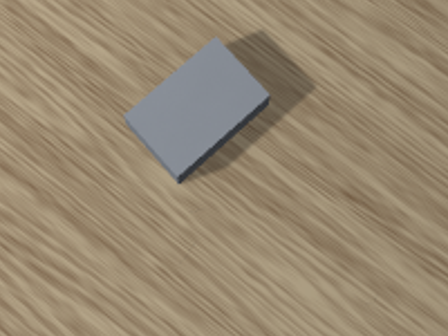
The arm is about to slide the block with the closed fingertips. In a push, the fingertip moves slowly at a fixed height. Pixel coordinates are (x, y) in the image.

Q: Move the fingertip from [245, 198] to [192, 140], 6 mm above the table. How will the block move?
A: It slides, and turns clockwise by about 15° (seen from above).
